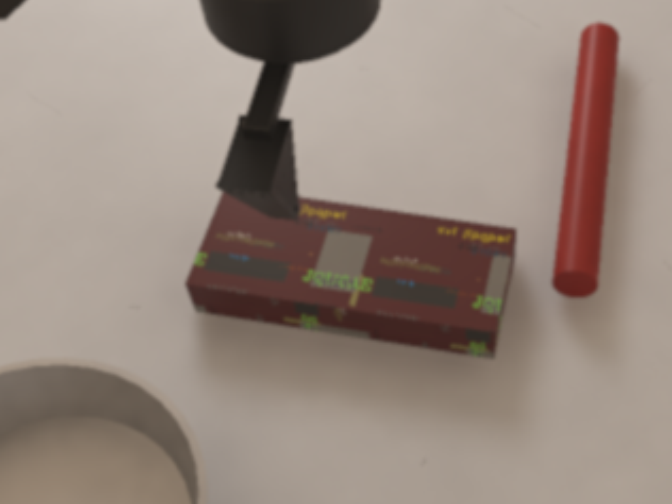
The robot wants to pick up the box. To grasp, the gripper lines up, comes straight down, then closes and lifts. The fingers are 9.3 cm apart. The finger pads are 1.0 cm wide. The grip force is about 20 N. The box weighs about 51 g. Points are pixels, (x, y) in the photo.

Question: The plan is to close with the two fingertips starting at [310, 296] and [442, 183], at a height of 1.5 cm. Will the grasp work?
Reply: No
